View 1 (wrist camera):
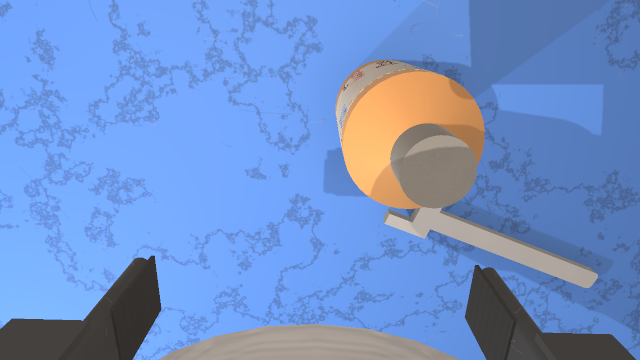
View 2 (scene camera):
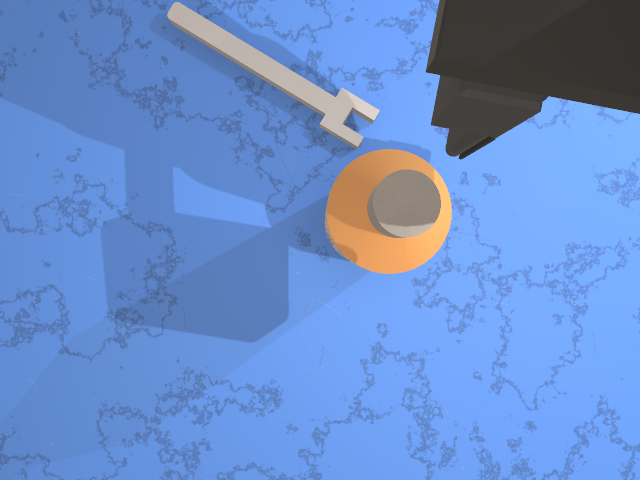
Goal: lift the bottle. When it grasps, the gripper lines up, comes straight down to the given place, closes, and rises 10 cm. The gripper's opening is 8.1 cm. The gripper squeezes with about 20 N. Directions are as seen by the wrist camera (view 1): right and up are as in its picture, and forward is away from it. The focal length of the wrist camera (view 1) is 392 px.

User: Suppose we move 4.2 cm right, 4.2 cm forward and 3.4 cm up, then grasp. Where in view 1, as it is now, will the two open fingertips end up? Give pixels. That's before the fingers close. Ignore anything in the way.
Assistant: (319, 160) and (538, 167)

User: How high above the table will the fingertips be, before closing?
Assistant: 12.9 cm

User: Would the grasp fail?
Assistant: No.
